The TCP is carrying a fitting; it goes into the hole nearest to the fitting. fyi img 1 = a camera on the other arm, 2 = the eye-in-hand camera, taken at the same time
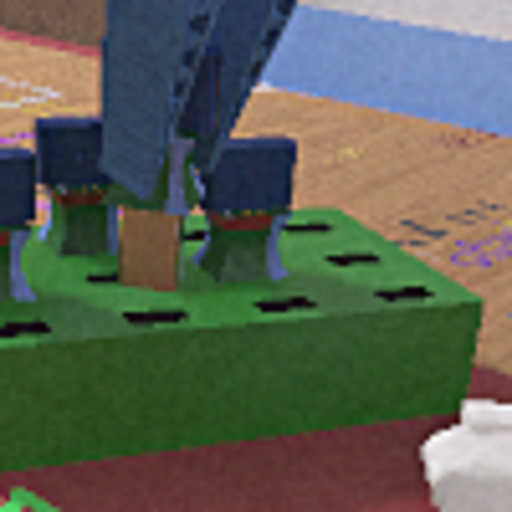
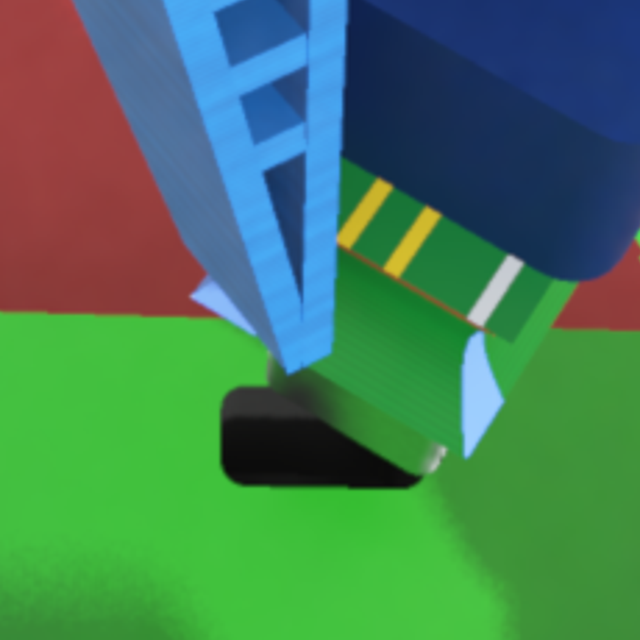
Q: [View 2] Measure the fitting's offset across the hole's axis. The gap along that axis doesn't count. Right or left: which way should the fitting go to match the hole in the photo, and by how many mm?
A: Left, 2 mm
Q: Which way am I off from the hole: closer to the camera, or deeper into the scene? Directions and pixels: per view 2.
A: Deeper into the scene.
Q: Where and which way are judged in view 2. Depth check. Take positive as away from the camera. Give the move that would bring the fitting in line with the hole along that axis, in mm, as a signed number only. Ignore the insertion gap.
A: -1
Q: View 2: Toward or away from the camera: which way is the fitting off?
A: Away from the camera
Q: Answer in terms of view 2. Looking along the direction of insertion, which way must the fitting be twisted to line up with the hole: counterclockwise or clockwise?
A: counterclockwise
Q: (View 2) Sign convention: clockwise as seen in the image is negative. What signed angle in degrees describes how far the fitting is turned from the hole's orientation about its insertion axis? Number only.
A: -32
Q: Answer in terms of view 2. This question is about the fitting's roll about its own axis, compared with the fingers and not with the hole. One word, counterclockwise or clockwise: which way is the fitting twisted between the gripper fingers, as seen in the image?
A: counterclockwise
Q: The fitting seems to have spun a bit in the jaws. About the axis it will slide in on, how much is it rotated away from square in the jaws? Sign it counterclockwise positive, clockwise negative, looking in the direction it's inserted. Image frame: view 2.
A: 27°
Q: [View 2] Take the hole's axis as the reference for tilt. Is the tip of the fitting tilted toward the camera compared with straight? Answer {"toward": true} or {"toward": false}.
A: {"toward": true}
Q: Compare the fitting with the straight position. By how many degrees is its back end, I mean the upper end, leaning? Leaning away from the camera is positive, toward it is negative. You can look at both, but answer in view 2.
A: +3°
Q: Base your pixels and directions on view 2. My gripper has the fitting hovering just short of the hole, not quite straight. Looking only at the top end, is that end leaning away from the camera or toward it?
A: Away from the camera.
